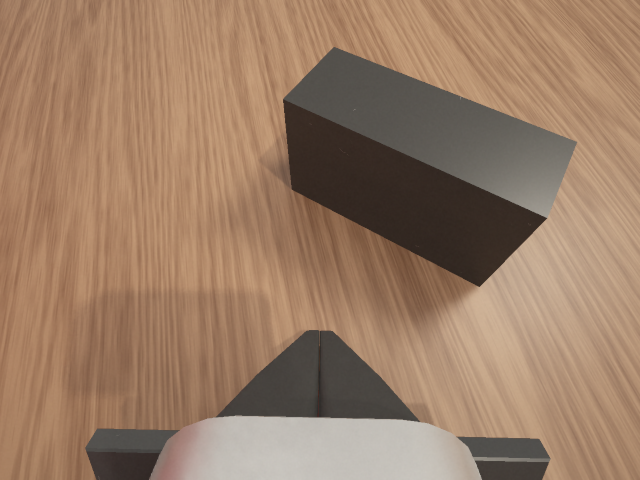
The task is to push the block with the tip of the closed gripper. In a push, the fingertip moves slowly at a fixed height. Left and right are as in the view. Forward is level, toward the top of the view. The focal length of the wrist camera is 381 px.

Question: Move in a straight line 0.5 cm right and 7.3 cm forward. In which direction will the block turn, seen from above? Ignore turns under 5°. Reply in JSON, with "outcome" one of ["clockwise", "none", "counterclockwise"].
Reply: {"outcome": "clockwise"}

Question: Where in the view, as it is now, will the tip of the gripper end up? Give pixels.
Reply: [330, 178]

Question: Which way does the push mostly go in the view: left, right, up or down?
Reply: up
